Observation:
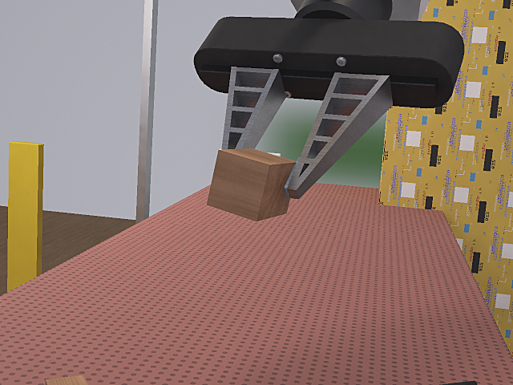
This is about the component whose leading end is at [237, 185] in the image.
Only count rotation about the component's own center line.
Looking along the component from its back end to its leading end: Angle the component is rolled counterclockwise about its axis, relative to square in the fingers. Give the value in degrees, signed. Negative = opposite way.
8.9
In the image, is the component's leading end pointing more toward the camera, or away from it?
toward
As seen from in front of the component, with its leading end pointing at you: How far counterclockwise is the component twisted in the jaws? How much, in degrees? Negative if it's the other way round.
-8.9
